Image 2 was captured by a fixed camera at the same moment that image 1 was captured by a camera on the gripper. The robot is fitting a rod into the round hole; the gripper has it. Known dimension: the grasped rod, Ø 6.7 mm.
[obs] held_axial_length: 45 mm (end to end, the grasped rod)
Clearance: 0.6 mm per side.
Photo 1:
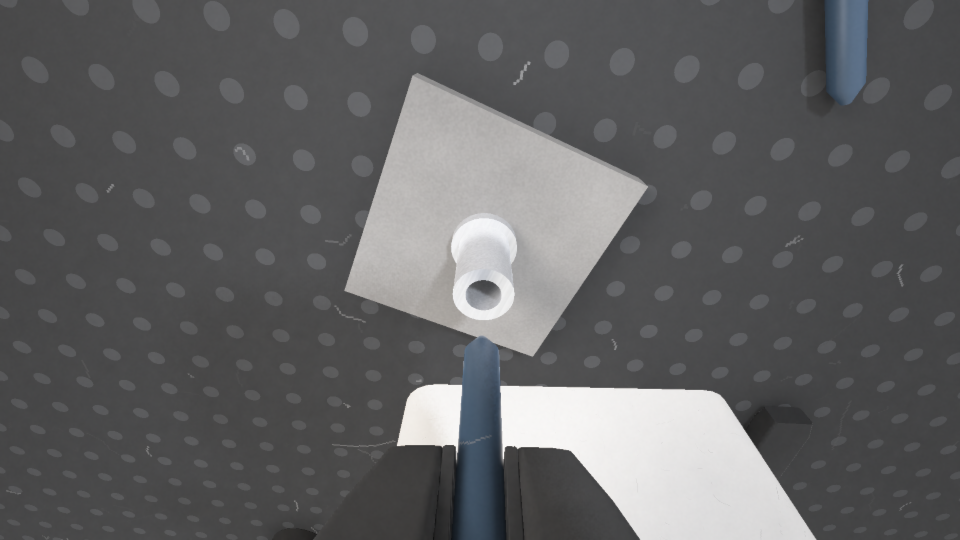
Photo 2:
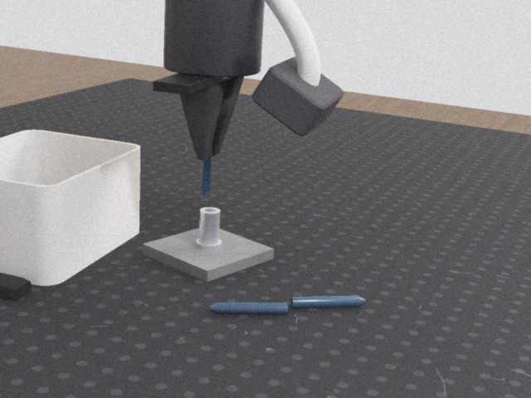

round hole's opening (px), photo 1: [483, 295]
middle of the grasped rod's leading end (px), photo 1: [481, 339]
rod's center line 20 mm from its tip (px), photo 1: [480, 423]
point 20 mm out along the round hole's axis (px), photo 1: [482, 360]
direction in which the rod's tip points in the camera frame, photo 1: [0.01, -0.51, 0.86]
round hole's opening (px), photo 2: [210, 210]
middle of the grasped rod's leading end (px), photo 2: [205, 195]
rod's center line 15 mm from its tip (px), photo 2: [205, 173]
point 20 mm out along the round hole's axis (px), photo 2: [211, 181]
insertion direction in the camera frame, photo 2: [-0.06, 0.95, 0.30]
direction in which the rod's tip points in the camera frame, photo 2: [-0.06, 0.95, 0.30]
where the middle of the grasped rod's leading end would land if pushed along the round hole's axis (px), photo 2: [204, 209]
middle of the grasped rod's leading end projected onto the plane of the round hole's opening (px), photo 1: [482, 310]

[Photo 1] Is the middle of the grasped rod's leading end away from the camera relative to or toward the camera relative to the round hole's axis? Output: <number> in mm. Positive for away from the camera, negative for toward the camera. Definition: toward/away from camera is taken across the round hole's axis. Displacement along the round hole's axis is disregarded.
4.1

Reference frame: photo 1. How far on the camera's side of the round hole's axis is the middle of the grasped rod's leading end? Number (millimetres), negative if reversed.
-4.1

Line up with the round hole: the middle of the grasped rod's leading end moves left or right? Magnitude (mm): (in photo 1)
0.2 mm right

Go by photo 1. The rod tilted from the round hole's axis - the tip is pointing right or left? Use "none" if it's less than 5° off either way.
none

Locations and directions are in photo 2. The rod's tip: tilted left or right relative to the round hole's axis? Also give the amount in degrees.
0°
